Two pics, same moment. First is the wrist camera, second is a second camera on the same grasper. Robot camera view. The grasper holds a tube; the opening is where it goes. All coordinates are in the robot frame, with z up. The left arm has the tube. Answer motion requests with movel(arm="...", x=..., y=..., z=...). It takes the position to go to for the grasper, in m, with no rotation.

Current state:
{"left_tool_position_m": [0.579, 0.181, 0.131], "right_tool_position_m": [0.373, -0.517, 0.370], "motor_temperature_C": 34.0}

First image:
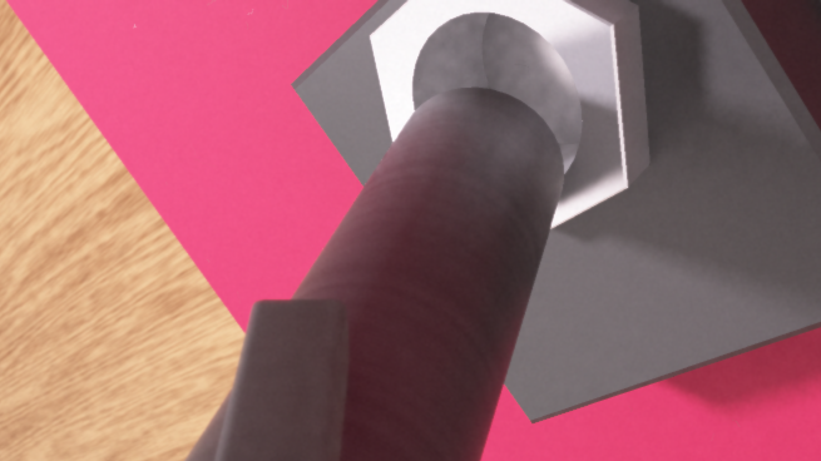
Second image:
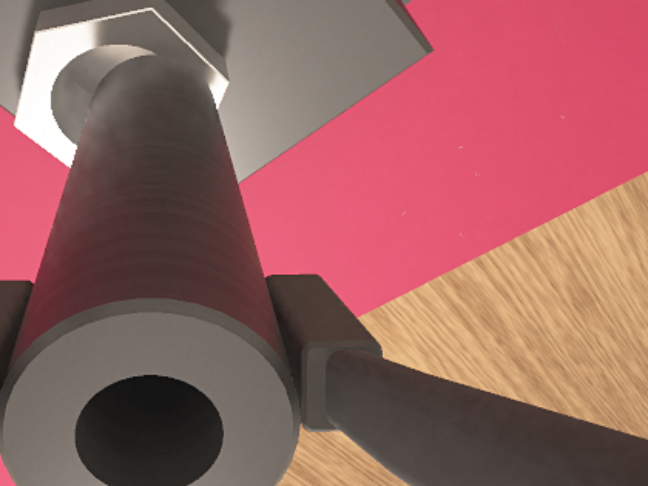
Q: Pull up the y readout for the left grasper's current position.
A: 0.181
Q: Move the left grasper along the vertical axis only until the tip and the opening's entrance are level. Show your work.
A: Now at [0.579, 0.181, 0.131]
Move by [0.000, 0.000, -0.007]
x: 0.579 + 0.000 = 0.579
y: 0.181 + 0.000 = 0.181
z: 0.131 - 0.007 = 0.124
So: movel(arm="left", x=0.579, y=0.181, z=0.124)
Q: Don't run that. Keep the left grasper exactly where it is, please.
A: movel(arm="left", x=0.579, y=0.181, z=0.131)
